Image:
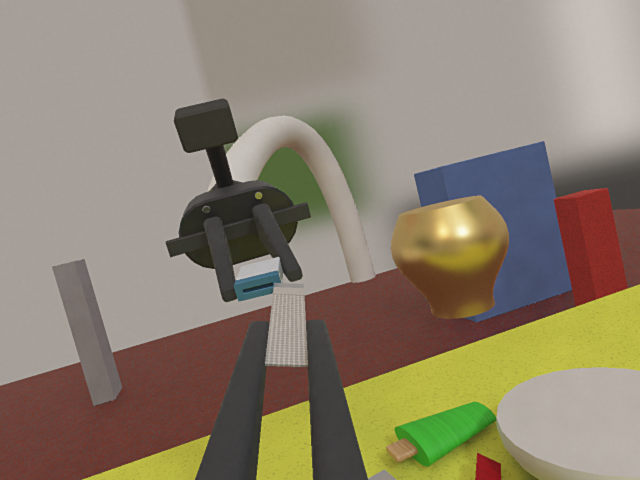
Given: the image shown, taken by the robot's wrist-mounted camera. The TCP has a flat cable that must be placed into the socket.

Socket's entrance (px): (257, 288)
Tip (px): (289, 284)
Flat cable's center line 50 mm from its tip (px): (286, 358)
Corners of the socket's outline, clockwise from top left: (242, 290), (272, 282), (273, 286), (243, 293)
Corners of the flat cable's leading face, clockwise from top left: (274, 282), (303, 284), (303, 286), (274, 285)
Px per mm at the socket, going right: 2.7
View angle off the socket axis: 21 deg
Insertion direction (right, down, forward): [-0.06, -0.24, 0.97]
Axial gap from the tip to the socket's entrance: 2 mm
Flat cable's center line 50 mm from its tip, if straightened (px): (287, 352)
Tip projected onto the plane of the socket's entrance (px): (289, 283)

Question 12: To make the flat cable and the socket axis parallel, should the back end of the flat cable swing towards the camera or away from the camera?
Towards

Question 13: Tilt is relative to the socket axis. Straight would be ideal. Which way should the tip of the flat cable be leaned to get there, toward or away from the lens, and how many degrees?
Away from the lens, 2°

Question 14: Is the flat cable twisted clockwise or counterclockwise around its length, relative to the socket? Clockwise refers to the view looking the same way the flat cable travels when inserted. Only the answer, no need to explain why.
Clockwise

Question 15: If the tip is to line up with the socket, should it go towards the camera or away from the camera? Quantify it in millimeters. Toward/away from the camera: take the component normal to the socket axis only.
Away, 3 mm

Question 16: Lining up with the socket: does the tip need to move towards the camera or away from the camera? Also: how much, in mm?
Away, 3 mm
